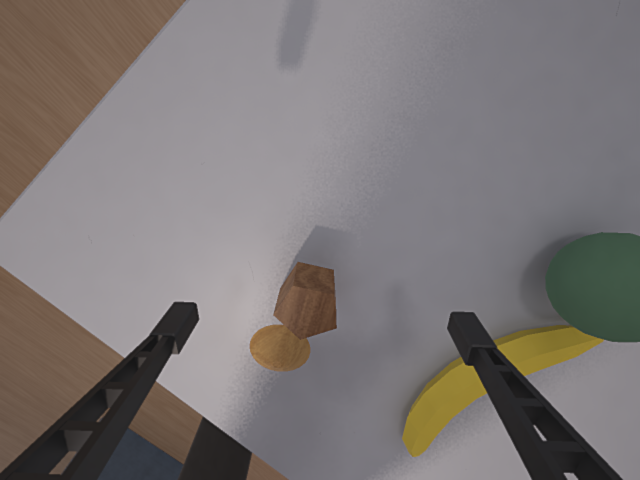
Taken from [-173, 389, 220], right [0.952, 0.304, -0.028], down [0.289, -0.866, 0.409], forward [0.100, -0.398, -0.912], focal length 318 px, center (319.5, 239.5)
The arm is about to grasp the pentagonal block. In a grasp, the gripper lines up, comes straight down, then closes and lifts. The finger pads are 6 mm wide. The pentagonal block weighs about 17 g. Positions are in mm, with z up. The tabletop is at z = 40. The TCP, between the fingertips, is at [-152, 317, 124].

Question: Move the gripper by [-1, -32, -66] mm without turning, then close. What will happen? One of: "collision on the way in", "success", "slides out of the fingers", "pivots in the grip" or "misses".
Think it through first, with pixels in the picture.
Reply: Open fingertips: [230, 285] and [384, 290]
Their height above the table: 18 mm
Way in: clear.
The fingers overlap it by 10 mm from their tips.
Width at the pads: 29 mm
Once gripped, the pads press on it about 20° from head-on.
Weight: about 17 g
Center of mass: [308, 299], 11 mm horizontally from the middle of where it's gripped
The pads can hold that.
Answer: success
